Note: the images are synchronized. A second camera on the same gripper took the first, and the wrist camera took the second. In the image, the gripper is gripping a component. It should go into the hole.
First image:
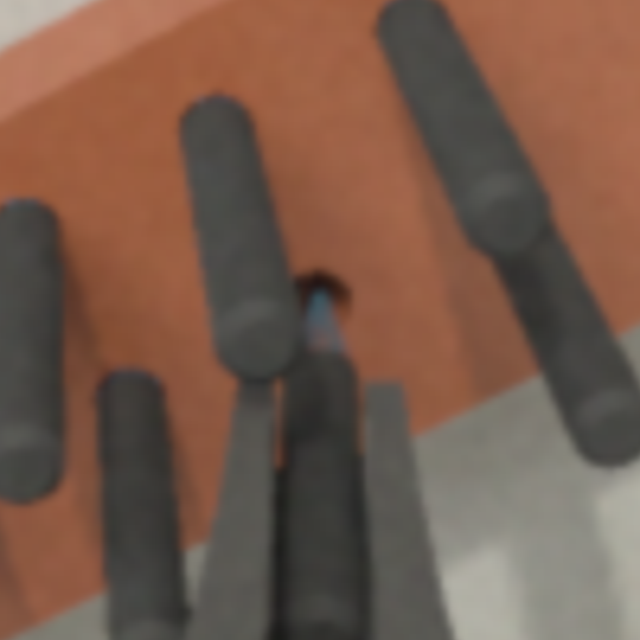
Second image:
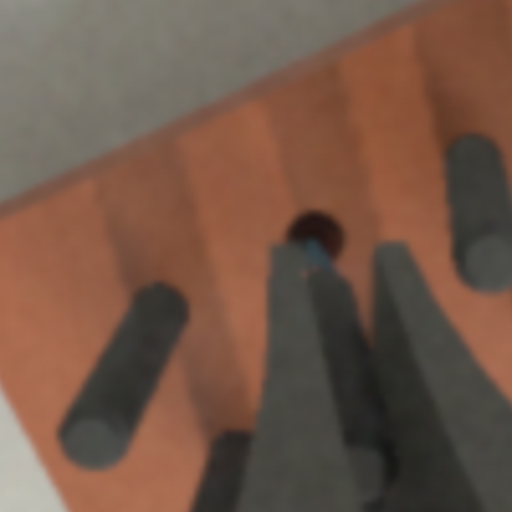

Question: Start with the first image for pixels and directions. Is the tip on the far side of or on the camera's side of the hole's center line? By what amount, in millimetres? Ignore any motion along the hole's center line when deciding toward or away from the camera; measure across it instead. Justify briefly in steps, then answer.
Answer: The first image: tip at [321, 298], hole at [316, 304]
The second image: tip at [311, 246], hole at [314, 239]
Let g be the gap along the axis, d the offset away from the first image's camera, and s the offset to the right in the first image
s ≈ 0.5 mm
In the first image it looks -0.3 mm out along the axis: 0.43 g + 0.9 d = -0.3
In the second image it looks 0.6 mm out along the axis: 0.24 g - 0.88 d + 0.42 s = 0.6
Solving: g = 0.1 mm, d = -0.4 mm
Answer: 0.4 mm to the camera's side
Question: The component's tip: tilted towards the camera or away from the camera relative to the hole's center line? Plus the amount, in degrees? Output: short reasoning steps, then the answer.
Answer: If it were straight, the component would be seen about 26° from end-on
It's seen about 22° from end-on
Its rear end leans 26 - 22 = 4° towards the camera, so its tip points away from the camera
Answer: 4 degrees away
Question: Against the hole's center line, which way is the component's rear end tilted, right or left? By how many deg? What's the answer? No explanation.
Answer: 6 degrees left
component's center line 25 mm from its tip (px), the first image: [320, 435]
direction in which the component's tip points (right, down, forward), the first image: [0.00, -0.46, 0.89]
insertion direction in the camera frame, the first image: [-0.11, -0.50, 0.86]
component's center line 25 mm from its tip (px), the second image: [329, 333]
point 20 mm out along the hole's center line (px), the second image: [302, 294]
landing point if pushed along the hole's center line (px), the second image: [311, 245]
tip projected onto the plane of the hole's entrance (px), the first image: [320, 297]
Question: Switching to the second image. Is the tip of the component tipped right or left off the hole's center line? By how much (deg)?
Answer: 7 degrees left
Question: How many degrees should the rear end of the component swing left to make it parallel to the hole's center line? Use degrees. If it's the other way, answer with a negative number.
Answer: 7
